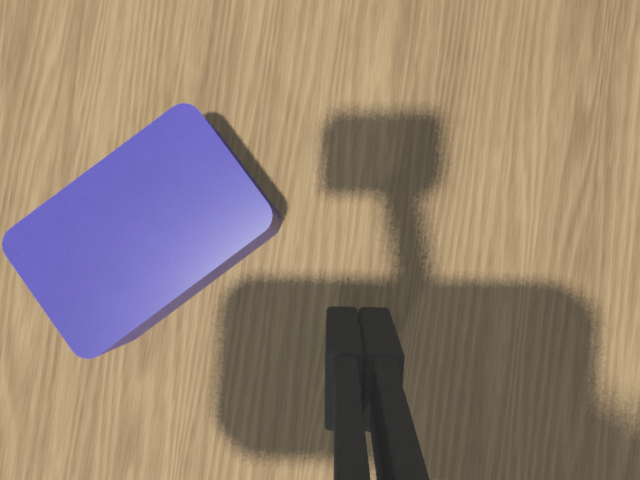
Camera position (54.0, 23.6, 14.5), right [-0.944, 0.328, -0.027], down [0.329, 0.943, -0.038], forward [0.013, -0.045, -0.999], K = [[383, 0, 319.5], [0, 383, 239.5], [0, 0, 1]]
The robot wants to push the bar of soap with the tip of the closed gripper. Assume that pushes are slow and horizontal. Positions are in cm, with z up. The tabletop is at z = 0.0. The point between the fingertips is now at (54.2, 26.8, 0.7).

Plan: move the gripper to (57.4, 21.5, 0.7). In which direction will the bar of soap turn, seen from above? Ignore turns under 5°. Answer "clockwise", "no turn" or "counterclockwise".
counterclockwise
